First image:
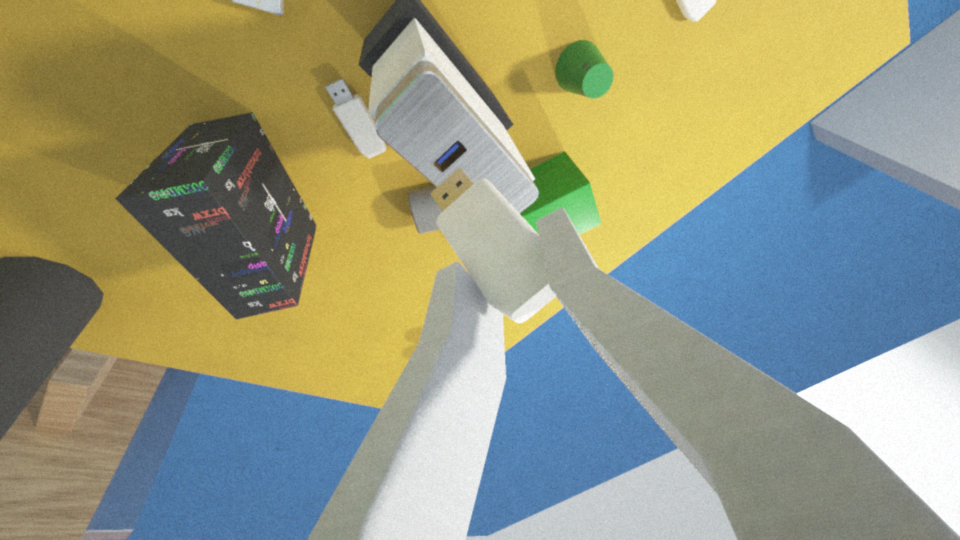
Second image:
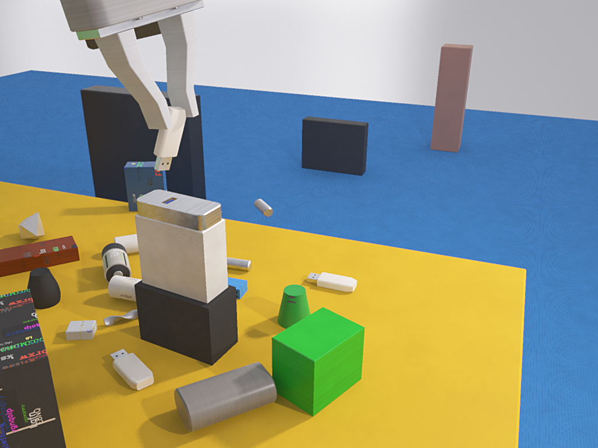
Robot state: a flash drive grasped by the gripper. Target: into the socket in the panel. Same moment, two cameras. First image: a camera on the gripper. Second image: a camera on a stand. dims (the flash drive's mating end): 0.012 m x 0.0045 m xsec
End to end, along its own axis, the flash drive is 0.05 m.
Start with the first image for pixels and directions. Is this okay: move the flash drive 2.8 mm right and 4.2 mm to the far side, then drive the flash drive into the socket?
No. Tilt the flash drive's rear end 16 deg left and 7 deg to the near side, pivoting on its tip. Turn it 7 deg counterclockwise, as seen from its rear end. Then make that move, and slide it straight in.
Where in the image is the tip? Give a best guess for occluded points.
(448, 184)
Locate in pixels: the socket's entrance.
(449, 156)
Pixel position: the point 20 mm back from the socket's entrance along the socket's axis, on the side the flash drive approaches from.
(457, 185)
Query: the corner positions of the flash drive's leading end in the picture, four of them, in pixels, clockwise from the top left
(429, 193), (459, 166), (466, 175), (437, 201)
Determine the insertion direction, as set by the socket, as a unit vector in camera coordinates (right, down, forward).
[-0.19, -0.68, 0.71]
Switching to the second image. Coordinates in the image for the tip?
(161, 169)
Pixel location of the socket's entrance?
(169, 200)
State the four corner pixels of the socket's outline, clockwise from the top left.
(161, 202), (172, 197), (177, 198), (167, 203)
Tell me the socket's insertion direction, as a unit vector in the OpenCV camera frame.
[-0.01, 0.91, 0.41]
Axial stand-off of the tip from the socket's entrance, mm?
25.3 mm
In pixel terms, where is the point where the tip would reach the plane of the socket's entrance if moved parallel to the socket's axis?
(164, 199)
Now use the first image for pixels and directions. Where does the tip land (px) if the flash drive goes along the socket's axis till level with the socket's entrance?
(439, 148)
